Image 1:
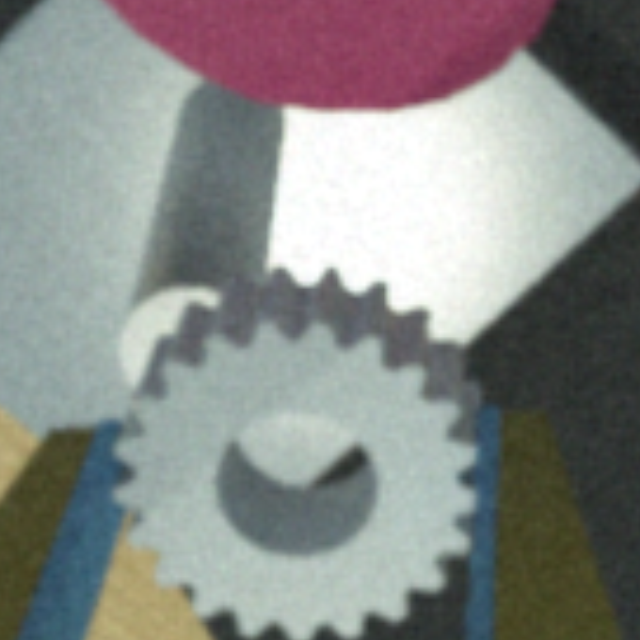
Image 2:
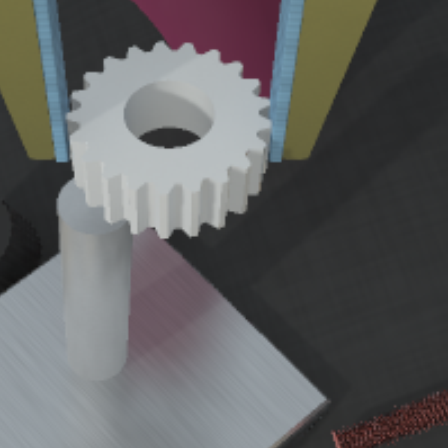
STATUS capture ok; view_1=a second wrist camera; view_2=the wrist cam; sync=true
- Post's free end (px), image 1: (190, 351)
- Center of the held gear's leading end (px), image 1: (309, 419)
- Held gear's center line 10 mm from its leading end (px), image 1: (299, 474)
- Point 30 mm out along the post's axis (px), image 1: (159, 514)
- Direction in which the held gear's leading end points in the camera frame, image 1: [0.00, -0.34, 0.94]
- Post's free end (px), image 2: (95, 202)
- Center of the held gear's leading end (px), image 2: (169, 159)
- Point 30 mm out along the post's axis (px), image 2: (95, 94)
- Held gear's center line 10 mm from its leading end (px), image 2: (169, 121)
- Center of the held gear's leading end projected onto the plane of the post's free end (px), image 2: (164, 207)
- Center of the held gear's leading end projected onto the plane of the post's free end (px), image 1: (314, 348)
